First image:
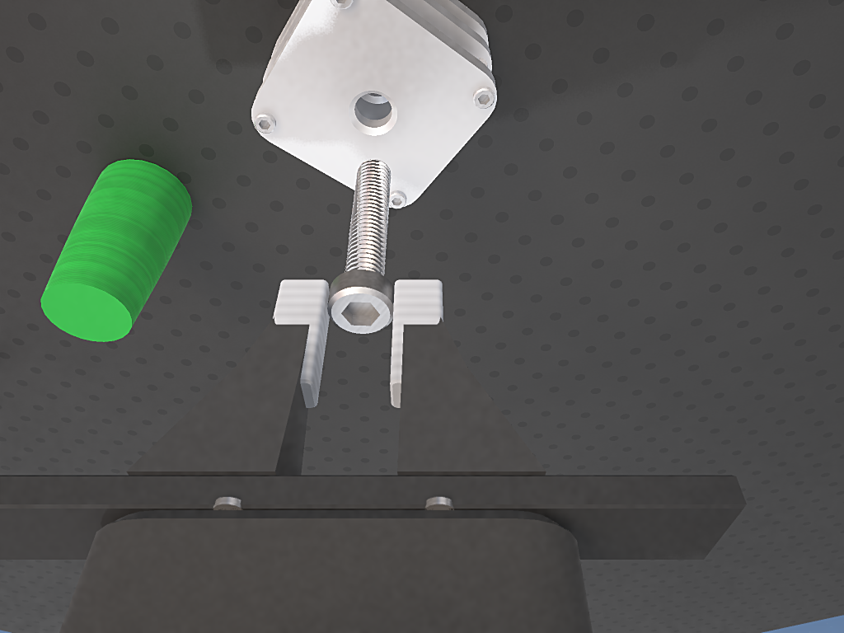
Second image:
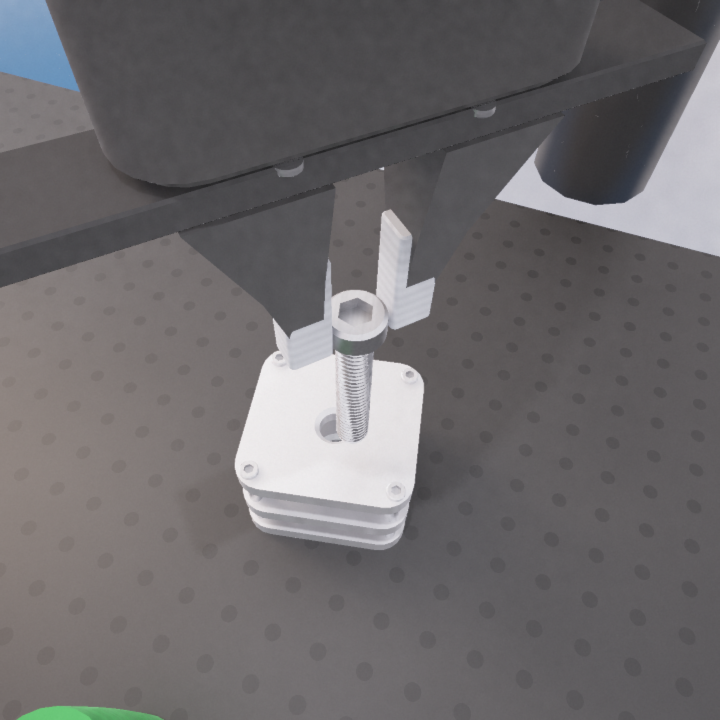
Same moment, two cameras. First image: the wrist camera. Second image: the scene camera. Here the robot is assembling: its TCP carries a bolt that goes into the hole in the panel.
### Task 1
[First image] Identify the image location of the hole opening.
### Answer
(373, 113)
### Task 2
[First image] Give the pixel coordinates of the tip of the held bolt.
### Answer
(374, 172)
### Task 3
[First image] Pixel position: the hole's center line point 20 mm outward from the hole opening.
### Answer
(368, 150)
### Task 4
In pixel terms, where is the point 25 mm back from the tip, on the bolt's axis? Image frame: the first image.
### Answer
(369, 226)
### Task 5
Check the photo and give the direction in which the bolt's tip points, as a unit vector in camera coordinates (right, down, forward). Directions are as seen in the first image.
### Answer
[0.00, -0.72, 0.69]
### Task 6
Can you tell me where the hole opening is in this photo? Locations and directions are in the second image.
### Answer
(335, 425)
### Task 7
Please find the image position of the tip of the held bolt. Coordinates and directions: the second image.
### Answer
(352, 430)
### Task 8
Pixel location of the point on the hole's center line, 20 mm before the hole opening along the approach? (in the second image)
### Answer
(334, 393)
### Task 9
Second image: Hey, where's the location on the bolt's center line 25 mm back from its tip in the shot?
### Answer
(353, 386)
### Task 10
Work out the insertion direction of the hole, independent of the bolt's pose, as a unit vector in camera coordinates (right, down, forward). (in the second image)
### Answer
[-0.02, 0.58, 0.81]
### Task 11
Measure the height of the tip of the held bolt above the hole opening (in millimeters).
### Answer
13.9 mm
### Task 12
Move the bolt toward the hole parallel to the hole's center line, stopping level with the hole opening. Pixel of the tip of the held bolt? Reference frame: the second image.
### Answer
(351, 450)
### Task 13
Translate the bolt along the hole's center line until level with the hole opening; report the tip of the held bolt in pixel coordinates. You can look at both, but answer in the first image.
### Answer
(376, 146)
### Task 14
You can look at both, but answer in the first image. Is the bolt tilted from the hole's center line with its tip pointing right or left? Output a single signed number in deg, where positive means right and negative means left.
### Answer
0
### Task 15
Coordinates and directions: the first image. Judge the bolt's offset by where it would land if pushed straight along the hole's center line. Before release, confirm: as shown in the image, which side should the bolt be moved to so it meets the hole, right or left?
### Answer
Left
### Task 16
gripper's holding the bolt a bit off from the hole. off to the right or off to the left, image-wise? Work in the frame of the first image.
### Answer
to the right
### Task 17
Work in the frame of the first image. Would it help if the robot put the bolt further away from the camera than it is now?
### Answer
No
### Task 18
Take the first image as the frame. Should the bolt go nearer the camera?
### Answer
Yes
